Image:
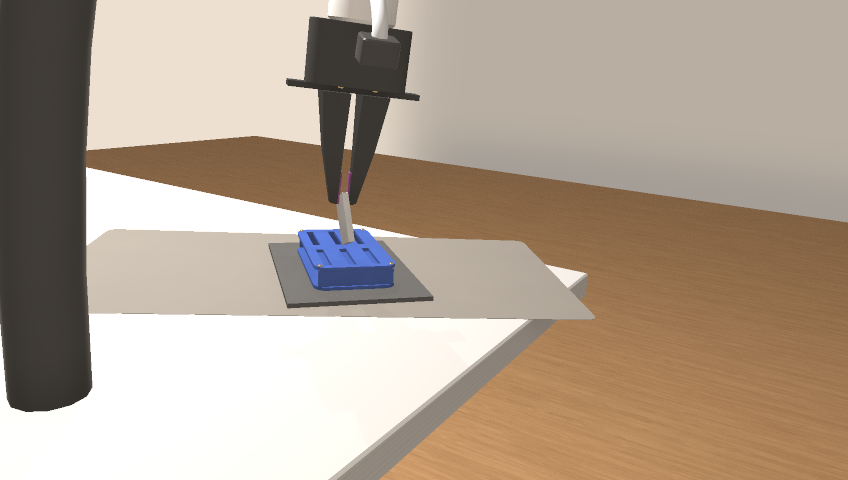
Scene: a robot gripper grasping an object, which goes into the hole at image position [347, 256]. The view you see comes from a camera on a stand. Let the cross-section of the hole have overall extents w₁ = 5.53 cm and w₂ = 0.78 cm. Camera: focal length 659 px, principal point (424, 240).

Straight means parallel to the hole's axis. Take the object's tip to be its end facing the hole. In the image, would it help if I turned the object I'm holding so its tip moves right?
No
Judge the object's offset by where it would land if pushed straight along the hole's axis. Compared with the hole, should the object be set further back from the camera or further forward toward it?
Further forward
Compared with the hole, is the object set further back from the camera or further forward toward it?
Further back
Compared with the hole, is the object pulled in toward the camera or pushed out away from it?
Pushed out
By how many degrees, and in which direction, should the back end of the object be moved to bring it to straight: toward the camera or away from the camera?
17°, toward the camera
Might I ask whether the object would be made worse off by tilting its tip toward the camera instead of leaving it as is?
Yes
